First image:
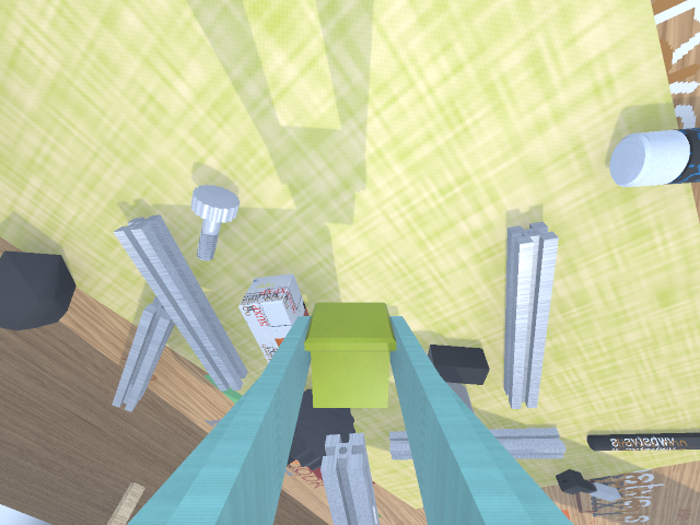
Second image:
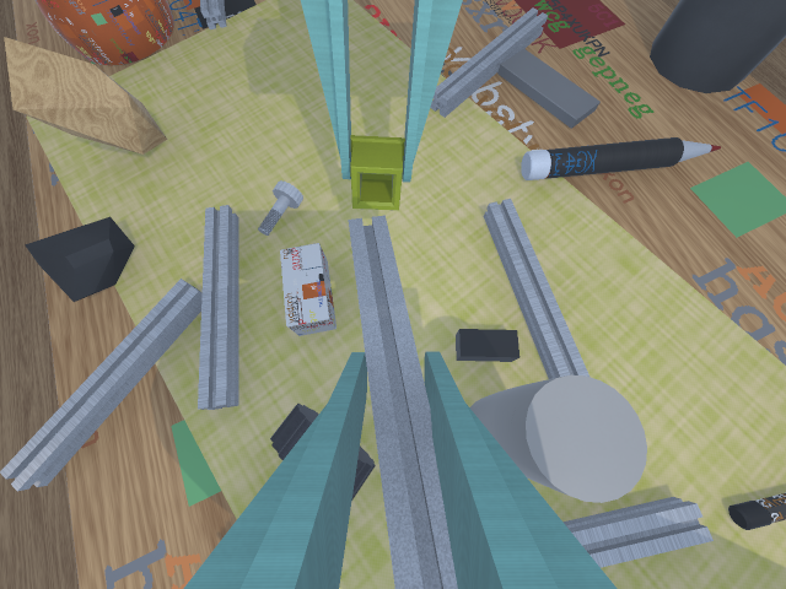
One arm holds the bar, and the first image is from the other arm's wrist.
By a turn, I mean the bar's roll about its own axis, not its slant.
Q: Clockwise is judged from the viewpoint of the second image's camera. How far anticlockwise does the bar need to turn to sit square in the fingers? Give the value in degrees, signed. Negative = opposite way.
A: 0
